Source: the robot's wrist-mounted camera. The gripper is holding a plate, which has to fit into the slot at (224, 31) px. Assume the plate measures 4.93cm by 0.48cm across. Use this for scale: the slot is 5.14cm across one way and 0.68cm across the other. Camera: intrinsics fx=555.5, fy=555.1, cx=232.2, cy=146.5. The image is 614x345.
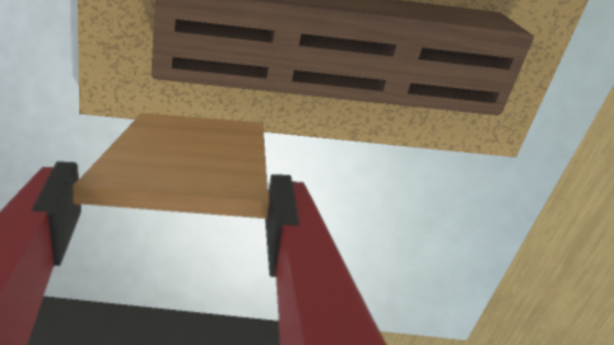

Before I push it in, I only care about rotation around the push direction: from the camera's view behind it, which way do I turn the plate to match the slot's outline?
Clockwise
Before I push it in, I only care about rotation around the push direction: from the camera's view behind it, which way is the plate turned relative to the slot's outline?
Counterclockwise
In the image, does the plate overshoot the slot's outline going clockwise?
No.
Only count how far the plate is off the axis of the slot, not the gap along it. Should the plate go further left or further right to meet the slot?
right
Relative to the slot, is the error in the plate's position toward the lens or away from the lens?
Away from the lens
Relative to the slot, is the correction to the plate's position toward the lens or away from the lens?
Toward the lens
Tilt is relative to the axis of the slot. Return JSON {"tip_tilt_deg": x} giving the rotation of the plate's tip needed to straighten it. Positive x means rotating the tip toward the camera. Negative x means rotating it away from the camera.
{"tip_tilt_deg": 15.3}
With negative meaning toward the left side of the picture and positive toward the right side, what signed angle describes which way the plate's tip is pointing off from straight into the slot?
+3.9°
